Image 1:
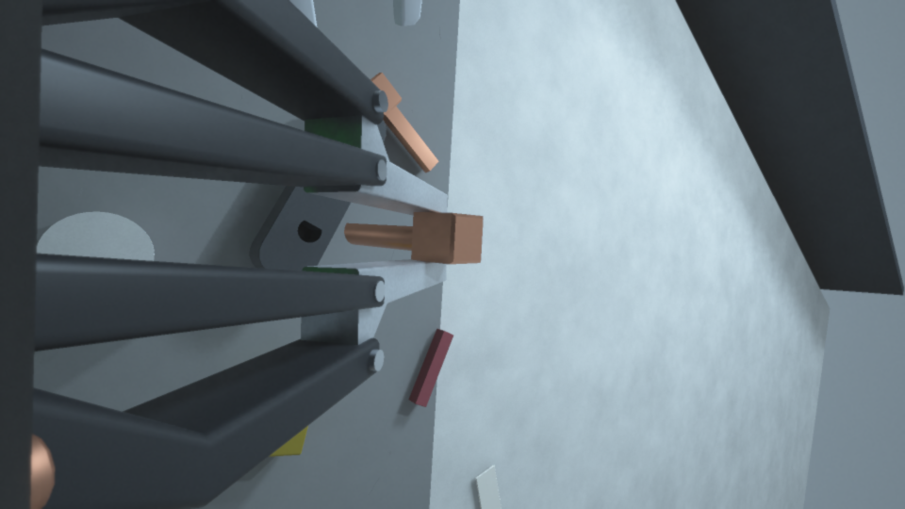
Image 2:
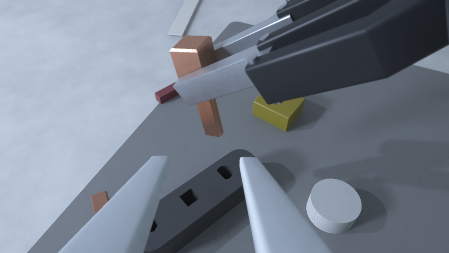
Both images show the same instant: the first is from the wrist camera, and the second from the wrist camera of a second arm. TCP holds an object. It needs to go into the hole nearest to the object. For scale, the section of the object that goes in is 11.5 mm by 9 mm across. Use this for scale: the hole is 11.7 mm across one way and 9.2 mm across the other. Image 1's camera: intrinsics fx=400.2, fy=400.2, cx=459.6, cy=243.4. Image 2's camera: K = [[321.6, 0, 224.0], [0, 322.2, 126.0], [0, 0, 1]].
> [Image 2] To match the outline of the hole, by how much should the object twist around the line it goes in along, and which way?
Clockwise, 27°.
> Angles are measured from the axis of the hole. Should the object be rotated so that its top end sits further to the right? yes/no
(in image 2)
yes
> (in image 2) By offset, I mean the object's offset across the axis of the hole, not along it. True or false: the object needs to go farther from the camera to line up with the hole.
False
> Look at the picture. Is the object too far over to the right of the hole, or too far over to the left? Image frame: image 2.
left
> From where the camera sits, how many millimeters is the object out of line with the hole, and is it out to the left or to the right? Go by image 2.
6 mm, to the left
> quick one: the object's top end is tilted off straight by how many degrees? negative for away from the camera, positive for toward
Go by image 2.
-8°
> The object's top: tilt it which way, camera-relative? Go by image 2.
Toward the camera.
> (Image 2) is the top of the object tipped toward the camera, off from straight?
no
